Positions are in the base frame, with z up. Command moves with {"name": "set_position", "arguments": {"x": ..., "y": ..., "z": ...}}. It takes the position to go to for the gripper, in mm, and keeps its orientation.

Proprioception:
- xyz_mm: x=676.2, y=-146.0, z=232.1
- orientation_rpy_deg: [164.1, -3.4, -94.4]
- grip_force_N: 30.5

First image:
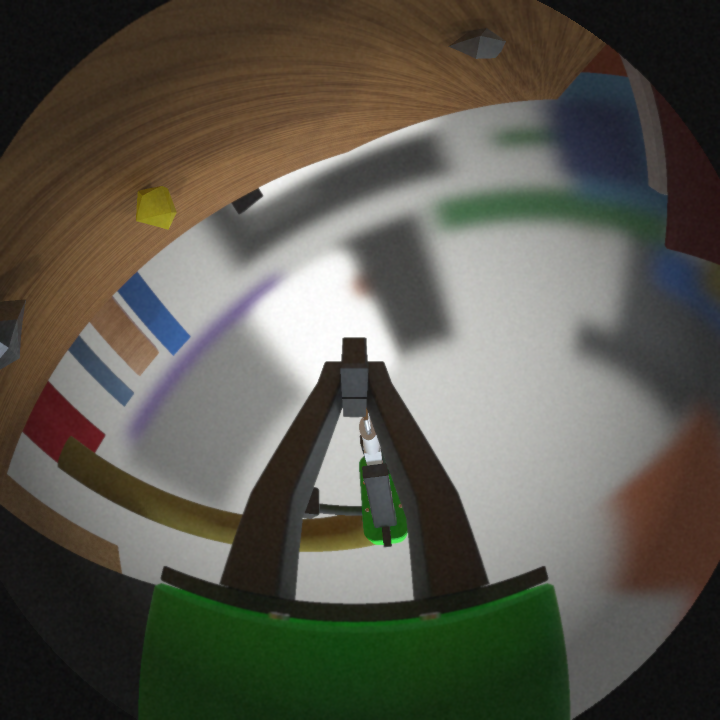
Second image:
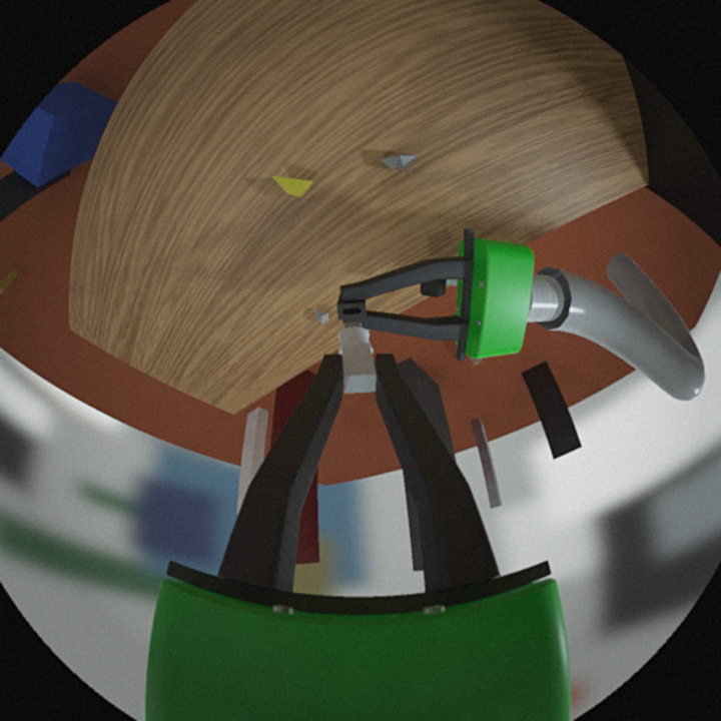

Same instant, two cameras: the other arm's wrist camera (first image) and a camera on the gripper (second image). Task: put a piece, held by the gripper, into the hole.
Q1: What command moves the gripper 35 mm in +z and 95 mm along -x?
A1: {"name": "set_position", "arguments": {"x": 581.2, "y": -146.0, "z": 267.1}}
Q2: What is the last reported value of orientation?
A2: [164.1, -3.4, -94.4]
